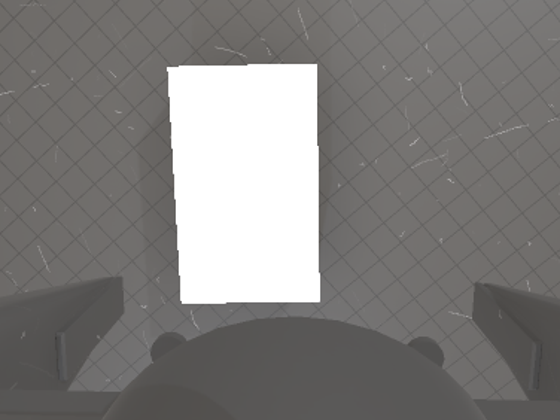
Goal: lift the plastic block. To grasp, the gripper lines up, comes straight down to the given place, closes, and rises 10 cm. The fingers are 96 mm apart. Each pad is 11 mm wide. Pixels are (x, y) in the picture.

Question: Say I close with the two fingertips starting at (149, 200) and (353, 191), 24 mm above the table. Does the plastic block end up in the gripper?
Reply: Yes.
